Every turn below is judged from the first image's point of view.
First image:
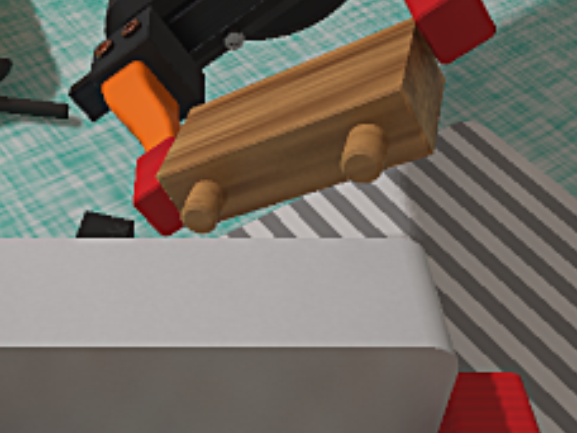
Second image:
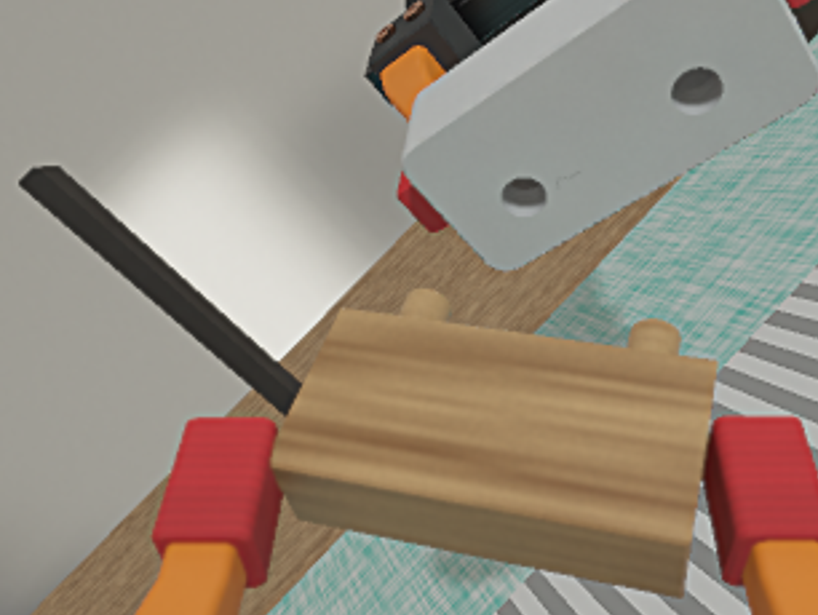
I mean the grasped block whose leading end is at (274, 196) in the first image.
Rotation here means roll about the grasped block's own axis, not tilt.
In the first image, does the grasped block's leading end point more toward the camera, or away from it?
Toward

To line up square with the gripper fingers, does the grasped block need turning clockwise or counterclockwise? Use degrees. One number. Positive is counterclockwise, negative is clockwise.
6

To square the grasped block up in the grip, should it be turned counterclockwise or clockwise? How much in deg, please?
6° counterclockwise

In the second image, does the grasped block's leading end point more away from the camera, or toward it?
Away
